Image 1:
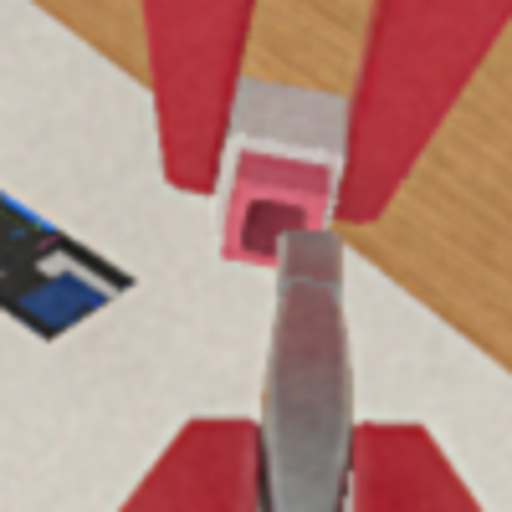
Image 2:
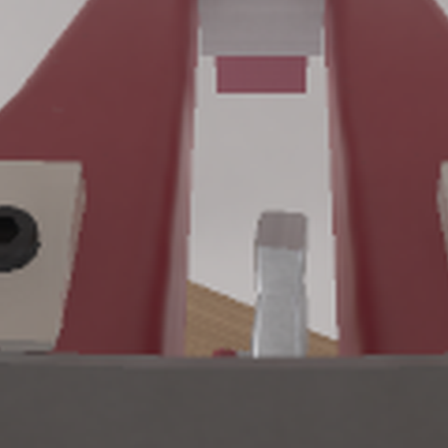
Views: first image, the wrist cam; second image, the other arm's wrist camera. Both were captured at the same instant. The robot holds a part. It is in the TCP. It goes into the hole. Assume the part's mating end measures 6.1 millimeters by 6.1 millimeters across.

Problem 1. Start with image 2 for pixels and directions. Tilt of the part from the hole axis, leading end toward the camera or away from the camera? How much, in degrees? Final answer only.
0 deg
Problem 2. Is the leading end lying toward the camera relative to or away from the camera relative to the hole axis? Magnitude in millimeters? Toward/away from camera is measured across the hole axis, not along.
toward, 8.5 mm
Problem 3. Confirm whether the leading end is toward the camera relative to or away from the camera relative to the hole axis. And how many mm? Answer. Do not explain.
toward, 8.5 mm
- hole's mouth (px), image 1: (273, 229)
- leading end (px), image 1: (310, 256)
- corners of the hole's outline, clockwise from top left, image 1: (248, 196), (311, 208), (298, 261), (237, 250)
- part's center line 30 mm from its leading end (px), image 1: (305, 438)
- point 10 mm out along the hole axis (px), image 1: (270, 275)
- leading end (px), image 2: (281, 229)
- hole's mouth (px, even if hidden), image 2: (261, 65)
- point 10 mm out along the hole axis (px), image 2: (261, 124)
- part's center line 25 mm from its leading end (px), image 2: (279, 342)
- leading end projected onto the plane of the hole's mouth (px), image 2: (283, 118)
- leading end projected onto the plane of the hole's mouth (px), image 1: (312, 165)
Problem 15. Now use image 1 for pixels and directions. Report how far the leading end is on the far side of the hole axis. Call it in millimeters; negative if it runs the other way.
-8.0
